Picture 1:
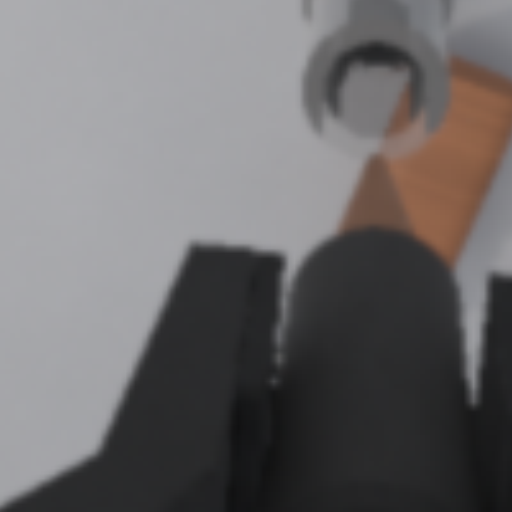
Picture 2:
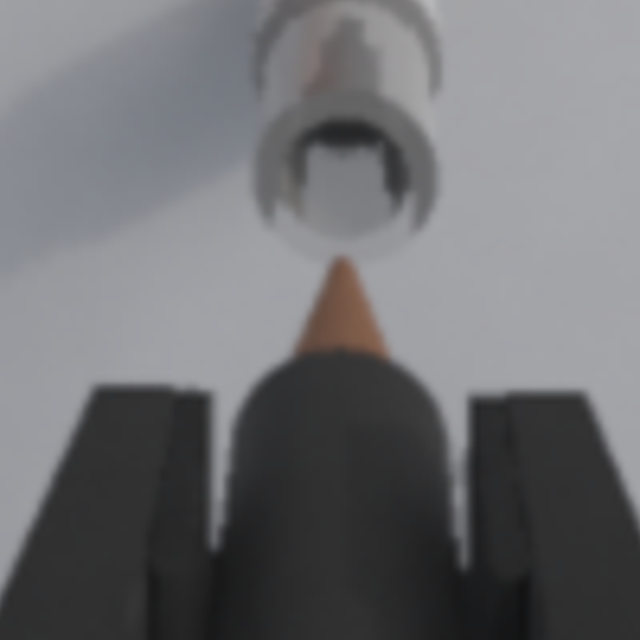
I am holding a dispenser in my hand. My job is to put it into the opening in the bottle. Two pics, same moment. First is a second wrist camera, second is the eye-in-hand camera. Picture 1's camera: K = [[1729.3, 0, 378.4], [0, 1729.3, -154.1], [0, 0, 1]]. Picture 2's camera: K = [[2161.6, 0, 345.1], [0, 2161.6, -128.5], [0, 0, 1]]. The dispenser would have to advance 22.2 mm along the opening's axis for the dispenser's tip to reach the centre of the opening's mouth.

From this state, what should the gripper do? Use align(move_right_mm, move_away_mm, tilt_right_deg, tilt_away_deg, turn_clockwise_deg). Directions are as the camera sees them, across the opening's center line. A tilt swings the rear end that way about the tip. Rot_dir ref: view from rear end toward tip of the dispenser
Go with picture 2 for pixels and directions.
align(0.2, 0.1, 0, 0, 0)
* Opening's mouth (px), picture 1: [375, 90]
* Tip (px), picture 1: [376, 163]
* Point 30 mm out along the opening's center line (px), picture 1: [374, 193]
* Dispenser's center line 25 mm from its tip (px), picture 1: [374, 271]
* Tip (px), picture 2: [342, 268]
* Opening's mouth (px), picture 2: [345, 178]
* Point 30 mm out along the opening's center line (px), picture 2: [344, 307]
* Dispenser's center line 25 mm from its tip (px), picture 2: [340, 403]
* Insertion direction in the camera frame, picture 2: [0.00, -0.19, 0.98]
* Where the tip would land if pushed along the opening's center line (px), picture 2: [343, 178]
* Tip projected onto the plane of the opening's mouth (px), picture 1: [377, 91]
